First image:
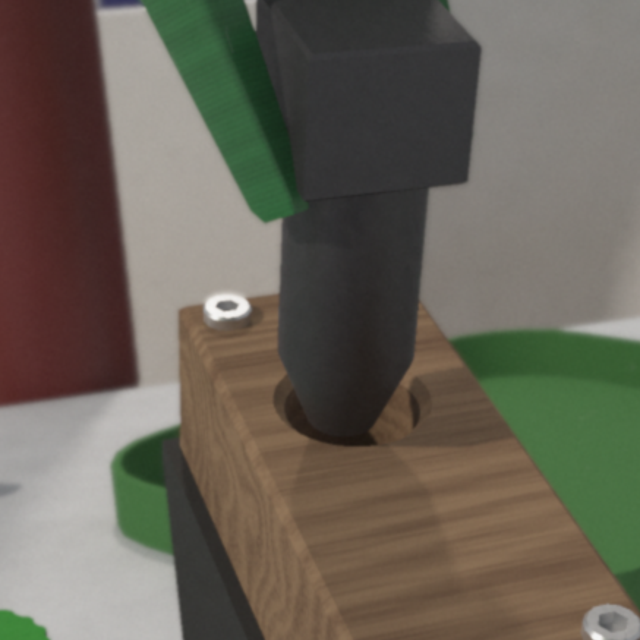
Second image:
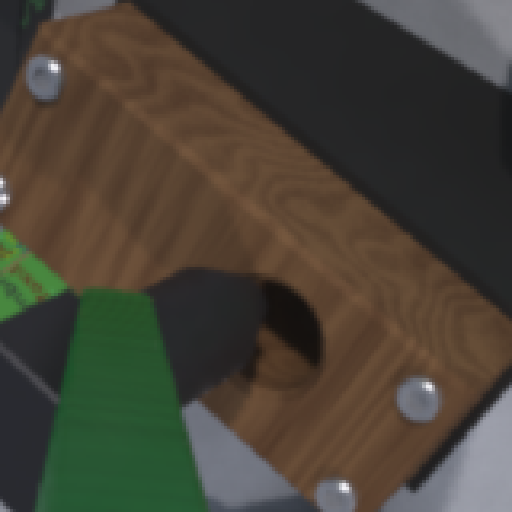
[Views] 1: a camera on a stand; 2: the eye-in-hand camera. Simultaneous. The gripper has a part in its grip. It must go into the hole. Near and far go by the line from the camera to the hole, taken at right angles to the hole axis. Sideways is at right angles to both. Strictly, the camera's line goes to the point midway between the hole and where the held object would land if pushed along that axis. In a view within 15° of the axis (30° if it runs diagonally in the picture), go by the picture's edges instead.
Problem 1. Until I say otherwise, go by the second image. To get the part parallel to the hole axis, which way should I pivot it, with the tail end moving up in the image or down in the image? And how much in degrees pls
0 degrees
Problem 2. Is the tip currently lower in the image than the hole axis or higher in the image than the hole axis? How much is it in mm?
Higher, 6.5 mm
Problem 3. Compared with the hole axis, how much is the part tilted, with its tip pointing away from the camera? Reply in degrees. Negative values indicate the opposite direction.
-1
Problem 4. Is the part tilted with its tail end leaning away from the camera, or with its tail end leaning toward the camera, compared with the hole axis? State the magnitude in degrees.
Away, 1 degree
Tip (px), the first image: (341, 415)
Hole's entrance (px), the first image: (352, 399)
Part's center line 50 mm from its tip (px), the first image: (365, 38)
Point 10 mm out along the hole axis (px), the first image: (356, 333)
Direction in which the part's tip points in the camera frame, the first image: [-0.08, 0.82, 0.57]
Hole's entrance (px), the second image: (264, 339)
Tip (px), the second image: (240, 302)
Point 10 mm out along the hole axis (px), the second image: (230, 361)
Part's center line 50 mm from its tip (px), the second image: (26, 429)
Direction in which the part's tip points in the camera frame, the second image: [0.54, -0.37, 0.75]
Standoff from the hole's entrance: 2.0 mm
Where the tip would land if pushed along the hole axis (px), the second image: (247, 298)
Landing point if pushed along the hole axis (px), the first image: (341, 429)
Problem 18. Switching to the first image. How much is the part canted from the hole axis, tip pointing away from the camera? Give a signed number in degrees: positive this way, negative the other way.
0
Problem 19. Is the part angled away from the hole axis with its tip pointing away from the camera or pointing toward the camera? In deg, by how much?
0 degrees
